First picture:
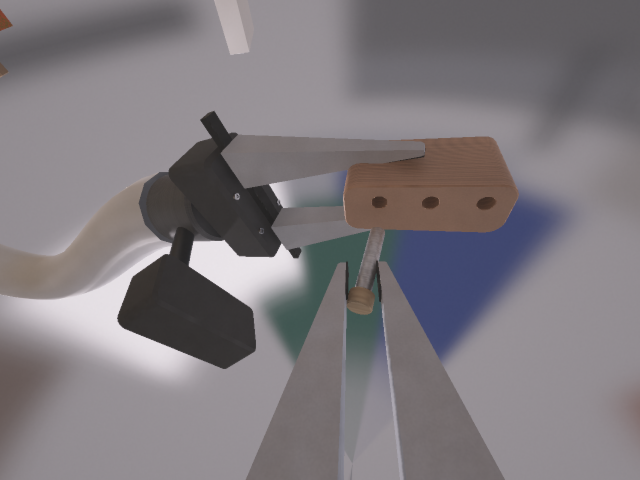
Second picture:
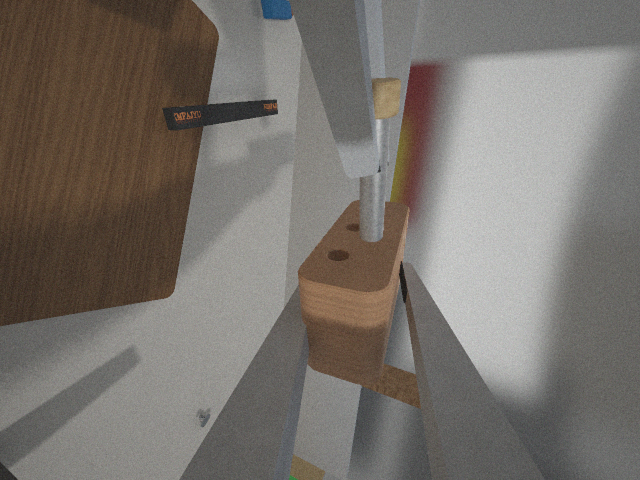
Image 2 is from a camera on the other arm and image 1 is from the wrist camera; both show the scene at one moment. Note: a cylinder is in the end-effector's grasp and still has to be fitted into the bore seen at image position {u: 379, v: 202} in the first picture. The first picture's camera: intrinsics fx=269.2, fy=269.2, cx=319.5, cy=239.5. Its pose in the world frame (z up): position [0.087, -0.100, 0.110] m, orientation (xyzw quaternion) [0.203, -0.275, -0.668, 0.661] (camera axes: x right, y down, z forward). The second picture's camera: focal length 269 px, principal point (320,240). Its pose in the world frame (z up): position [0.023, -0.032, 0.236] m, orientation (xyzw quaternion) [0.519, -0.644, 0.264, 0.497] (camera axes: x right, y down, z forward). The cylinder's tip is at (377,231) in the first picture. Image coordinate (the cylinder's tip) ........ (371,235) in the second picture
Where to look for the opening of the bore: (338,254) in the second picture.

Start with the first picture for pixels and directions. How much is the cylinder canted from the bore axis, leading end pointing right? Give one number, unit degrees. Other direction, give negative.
8

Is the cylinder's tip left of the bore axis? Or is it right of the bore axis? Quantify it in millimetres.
0.0 mm

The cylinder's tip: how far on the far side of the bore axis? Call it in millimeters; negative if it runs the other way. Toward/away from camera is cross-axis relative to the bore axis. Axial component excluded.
11.6

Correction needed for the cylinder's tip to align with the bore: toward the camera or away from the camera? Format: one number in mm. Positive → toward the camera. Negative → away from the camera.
11.6

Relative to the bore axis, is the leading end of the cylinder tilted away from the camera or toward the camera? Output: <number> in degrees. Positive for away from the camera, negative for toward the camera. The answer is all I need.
0

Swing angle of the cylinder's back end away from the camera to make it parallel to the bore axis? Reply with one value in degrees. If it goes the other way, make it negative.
0
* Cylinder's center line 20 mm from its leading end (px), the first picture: (370,262)
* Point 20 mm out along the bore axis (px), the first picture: (377,231)
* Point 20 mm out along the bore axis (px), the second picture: (338,202)
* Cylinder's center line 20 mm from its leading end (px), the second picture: (372,178)
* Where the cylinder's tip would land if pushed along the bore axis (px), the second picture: (369,260)
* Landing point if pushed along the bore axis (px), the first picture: (378,218)

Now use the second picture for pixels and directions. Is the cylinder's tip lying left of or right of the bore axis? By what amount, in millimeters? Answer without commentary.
11.2 mm right

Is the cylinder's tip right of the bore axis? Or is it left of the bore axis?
Right
